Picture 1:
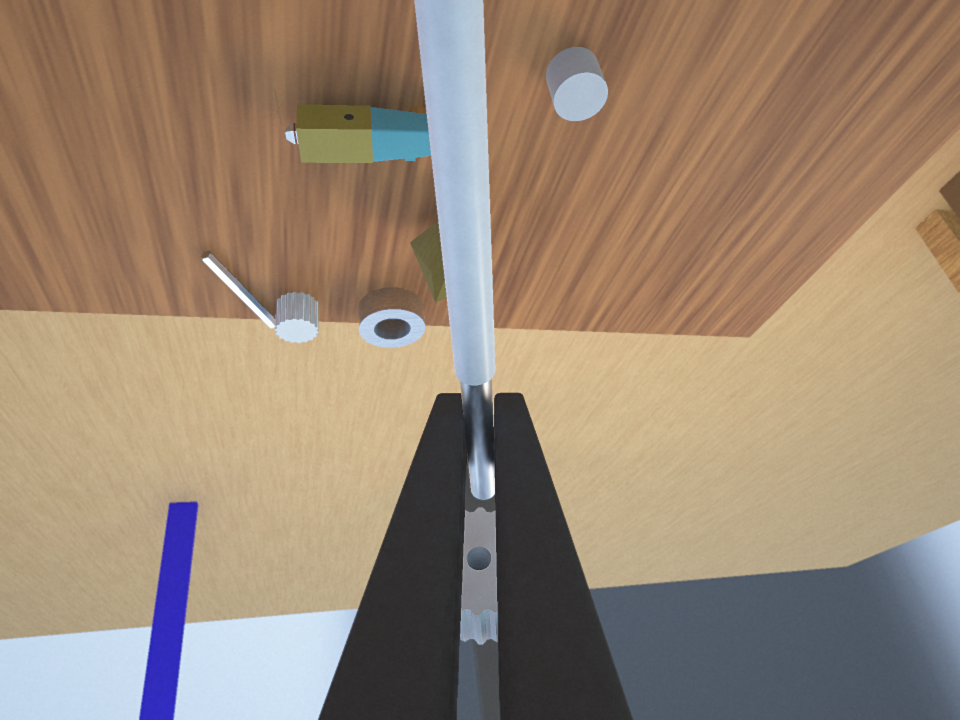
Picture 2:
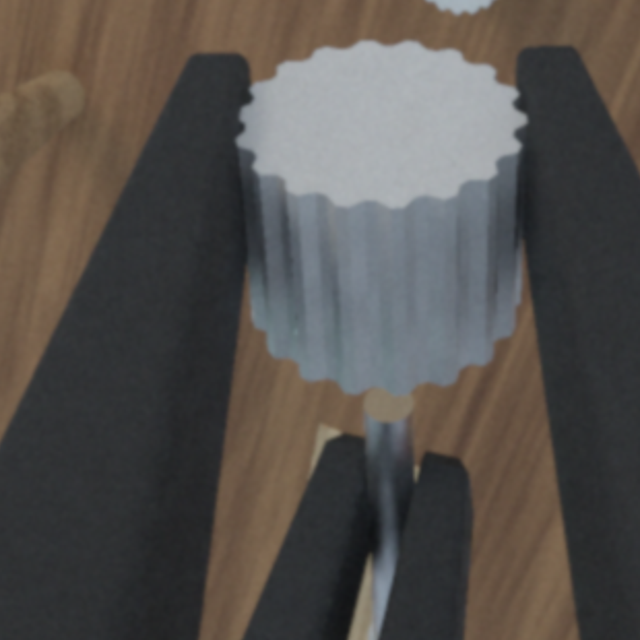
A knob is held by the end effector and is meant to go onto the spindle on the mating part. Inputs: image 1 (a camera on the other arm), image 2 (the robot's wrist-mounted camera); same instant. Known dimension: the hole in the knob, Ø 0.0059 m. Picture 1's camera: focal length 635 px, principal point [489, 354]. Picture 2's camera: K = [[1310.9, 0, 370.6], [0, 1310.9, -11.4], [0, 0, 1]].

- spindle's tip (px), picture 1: [483, 488]
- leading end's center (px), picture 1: [478, 558]
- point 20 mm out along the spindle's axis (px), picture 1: [486, 528]
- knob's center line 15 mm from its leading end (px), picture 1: [481, 582]
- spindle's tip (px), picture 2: [388, 403]
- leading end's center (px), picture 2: [385, 294]
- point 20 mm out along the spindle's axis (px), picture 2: [384, 266]
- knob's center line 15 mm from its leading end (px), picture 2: [381, 173]
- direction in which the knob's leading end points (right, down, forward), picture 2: [0.03, 0.87, 0.49]
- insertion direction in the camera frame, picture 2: [0.03, 0.87, 0.49]
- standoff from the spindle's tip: 22.2 mm
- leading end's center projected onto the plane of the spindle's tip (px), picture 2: [390, 450]
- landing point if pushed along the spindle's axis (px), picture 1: [474, 515]

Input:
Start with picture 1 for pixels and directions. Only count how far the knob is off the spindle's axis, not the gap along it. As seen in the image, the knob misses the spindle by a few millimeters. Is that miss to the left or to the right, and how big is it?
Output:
To the left, 2.4 mm

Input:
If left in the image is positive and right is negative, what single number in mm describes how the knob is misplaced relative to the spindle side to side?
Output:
+2.4 mm

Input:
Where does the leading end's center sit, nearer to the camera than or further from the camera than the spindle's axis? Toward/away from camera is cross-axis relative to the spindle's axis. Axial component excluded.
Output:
nearer

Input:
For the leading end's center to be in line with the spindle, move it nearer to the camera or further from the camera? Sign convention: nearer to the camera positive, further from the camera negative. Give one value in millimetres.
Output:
-6.3
